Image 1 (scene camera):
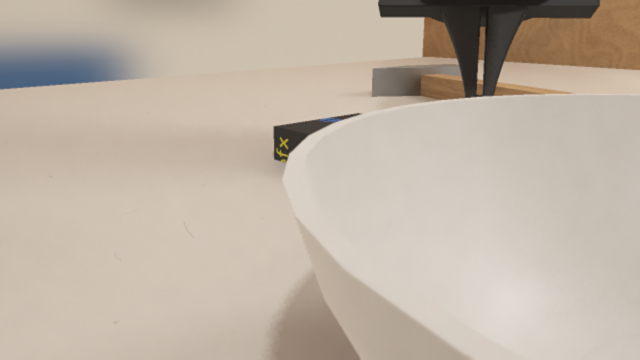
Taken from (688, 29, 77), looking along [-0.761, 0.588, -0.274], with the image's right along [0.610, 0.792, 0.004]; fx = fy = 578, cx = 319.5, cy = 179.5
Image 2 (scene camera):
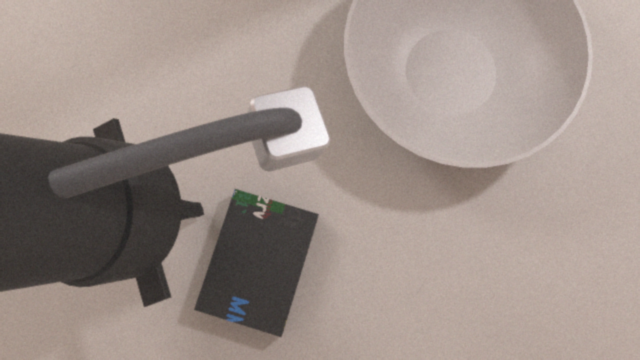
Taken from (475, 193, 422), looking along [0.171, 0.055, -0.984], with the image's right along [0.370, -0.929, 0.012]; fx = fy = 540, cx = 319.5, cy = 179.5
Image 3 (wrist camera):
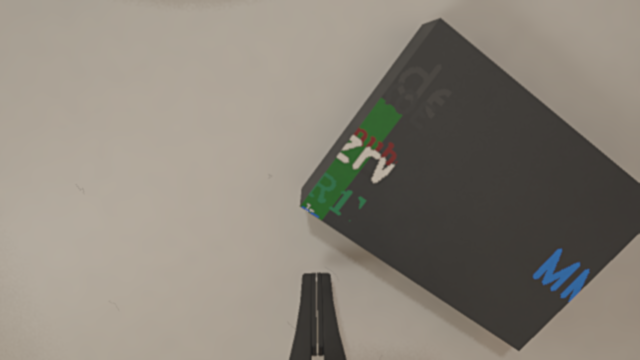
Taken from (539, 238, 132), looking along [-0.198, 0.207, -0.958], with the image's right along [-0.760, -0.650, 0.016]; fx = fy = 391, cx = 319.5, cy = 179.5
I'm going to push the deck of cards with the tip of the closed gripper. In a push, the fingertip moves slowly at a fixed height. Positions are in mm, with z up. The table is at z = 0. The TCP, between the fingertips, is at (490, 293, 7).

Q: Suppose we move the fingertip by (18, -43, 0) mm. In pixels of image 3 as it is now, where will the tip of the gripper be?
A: (359, 157)

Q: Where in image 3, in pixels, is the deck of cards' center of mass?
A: (473, 196)

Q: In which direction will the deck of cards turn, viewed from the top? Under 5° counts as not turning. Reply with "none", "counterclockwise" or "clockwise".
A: clockwise
